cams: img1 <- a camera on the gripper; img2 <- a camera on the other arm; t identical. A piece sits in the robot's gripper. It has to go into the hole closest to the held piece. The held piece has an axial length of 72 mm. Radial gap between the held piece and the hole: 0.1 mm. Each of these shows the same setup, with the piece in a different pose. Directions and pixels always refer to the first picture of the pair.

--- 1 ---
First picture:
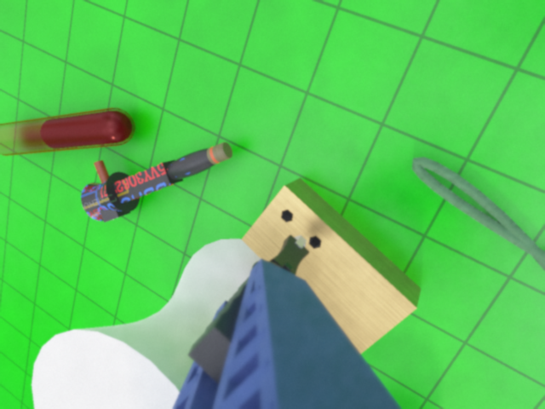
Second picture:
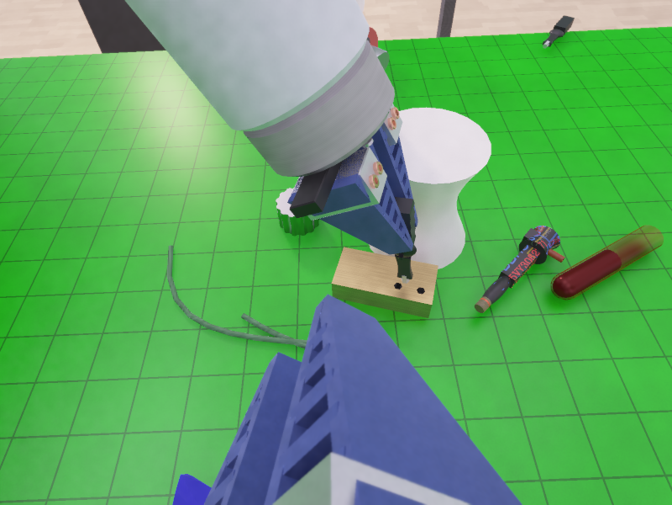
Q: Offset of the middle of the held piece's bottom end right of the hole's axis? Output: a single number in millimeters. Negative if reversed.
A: -3
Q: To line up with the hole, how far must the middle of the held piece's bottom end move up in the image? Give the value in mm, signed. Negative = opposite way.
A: -2
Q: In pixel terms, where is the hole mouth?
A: (315, 242)
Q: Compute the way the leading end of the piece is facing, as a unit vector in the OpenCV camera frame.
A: [0.27, -0.24, 0.93]

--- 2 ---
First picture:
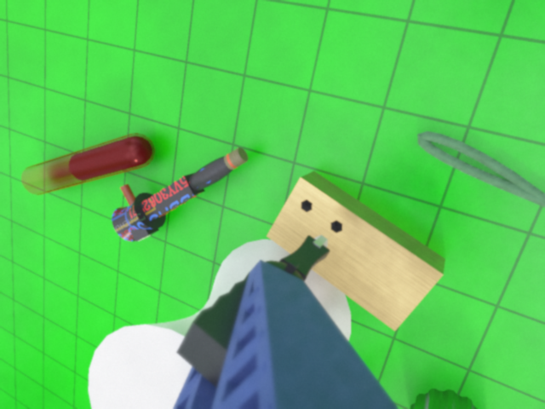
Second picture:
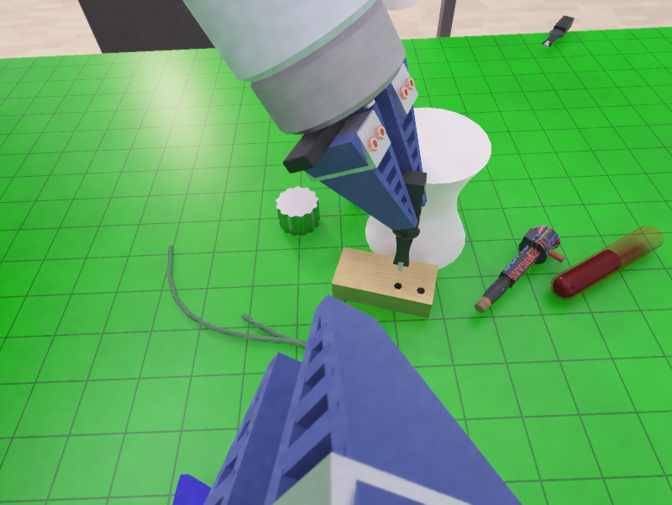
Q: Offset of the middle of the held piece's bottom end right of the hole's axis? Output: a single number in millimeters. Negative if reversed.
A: 0
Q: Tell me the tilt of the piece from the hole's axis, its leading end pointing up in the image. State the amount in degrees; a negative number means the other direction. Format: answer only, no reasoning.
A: 0
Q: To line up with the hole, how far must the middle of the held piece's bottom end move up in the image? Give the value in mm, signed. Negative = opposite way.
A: 0
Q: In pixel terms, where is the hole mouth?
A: (336, 226)
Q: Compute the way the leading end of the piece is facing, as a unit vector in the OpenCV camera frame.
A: [0.42, -0.23, 0.88]
